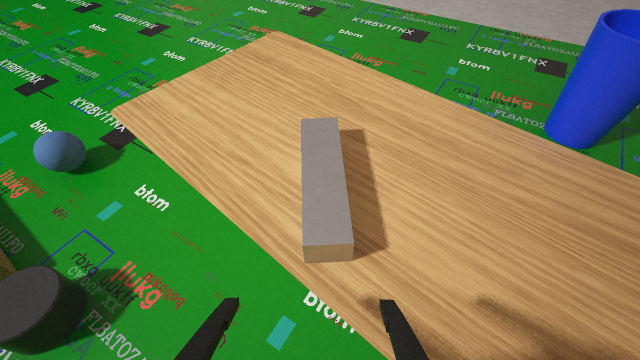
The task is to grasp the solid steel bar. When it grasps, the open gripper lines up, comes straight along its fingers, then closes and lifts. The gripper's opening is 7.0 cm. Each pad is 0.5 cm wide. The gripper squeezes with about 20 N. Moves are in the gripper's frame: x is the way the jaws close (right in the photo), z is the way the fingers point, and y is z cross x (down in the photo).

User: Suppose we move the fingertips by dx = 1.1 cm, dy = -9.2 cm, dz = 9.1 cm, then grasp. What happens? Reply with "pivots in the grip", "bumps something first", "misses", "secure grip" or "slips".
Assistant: misses

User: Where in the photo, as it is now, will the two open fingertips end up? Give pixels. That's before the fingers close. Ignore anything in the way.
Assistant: [283, 119] and [378, 119]

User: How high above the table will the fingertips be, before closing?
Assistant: 8.2 cm

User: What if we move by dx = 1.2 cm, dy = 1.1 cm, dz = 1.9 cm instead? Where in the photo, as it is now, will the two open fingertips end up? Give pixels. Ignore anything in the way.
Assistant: [270, 300] and [394, 302]

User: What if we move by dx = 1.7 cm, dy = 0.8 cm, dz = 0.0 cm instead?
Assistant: [273, 315] and [413, 317]

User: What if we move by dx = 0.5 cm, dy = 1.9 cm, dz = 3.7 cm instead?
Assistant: [264, 297] and [376, 299]

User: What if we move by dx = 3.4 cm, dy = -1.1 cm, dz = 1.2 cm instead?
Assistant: [308, 271] and [442, 272]

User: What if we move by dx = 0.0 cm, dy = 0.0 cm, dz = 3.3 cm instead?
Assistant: [254, 271] and [370, 272]

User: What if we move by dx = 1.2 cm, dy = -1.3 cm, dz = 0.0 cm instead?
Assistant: [262, 276] and [405, 278]

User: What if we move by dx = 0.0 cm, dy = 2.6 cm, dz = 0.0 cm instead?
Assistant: [241, 347] and [378, 349]
